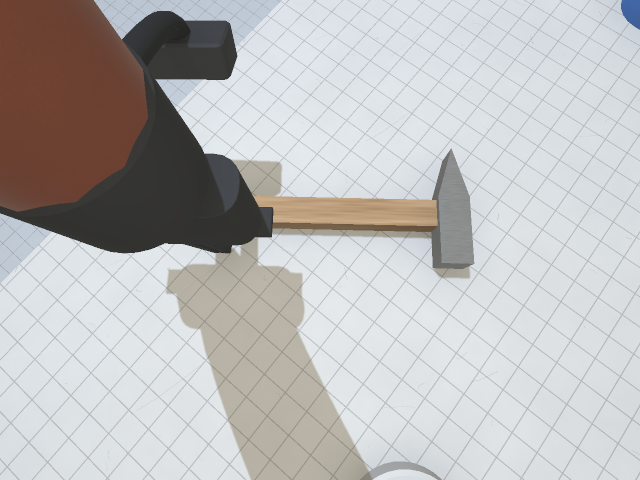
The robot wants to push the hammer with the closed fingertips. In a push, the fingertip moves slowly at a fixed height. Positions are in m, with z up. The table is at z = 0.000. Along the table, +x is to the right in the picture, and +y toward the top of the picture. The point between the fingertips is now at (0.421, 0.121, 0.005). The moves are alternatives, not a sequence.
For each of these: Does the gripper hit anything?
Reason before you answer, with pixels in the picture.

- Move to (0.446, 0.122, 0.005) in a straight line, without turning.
Path of the gripper's tip: (222, 248) to (251, 248)
Height above the table: 0.005 m to 0.005 m
Nothing is in the way.
Answer: No.

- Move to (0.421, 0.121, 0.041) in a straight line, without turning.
Path of the gripper's tip: (222, 248) to (210, 238)
Height above the table: 0.005 m to 0.041 m
Nothing is in the way.
Answer: No.

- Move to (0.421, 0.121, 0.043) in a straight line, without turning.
Path of the gripper's tip: (222, 248) to (209, 238)
Height above the table: 0.005 m to 0.043 m
Nothing is in the way.
Answer: No.
